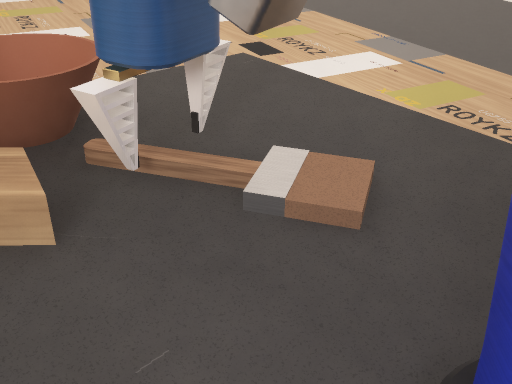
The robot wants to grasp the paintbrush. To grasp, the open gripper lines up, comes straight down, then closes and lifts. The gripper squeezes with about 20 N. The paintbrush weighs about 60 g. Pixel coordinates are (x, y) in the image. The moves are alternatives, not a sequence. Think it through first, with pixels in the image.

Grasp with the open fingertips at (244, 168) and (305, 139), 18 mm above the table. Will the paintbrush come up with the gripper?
Way in: clear.
Between the pads: nothing. They close 5 mm short of it.
Answer: No

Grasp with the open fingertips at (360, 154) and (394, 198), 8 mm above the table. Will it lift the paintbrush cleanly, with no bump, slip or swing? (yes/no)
Way in: clear.
The fingers overlap it by 4 mm from their tips.
They meet a corner or a slope.
That's too steep for friction to hold.
Answer: no

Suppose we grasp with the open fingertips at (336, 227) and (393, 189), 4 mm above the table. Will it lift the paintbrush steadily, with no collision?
Way in: clear.
The fingers overlap it by 8 mm from their tips.
They meet a corner or a slope.
That's too steep for friction to hold.
Answer: No.
